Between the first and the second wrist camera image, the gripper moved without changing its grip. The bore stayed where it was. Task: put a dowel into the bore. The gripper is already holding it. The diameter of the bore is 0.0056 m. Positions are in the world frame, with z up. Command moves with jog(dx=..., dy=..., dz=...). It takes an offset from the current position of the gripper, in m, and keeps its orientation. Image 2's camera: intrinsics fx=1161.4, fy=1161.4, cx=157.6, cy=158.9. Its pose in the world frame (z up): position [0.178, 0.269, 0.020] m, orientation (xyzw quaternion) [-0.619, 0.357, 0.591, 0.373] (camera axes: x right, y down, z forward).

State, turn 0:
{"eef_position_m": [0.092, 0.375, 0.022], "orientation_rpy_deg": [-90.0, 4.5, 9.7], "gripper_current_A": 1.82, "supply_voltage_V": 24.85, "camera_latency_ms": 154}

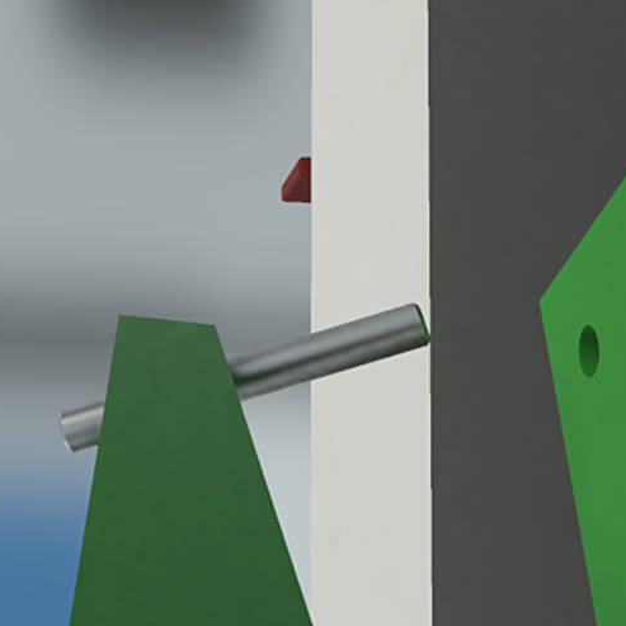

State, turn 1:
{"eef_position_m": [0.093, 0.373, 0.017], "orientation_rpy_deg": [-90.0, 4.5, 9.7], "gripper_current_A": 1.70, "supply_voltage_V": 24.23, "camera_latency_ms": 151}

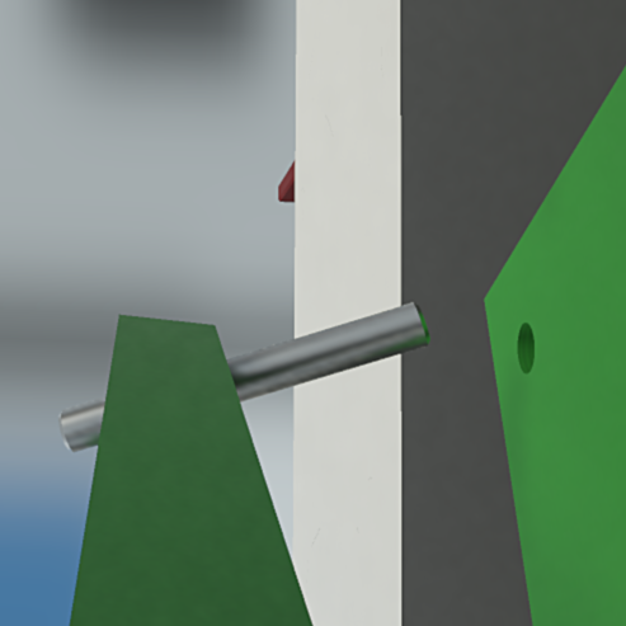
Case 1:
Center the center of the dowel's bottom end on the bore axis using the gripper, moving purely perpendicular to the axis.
jog(dx=-0.002, dy=-0.001, dz=0.000)
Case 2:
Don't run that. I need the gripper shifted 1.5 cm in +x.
jog(dx=0.015, dy=0.000, dz=0.000)
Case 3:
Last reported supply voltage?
24.23 V
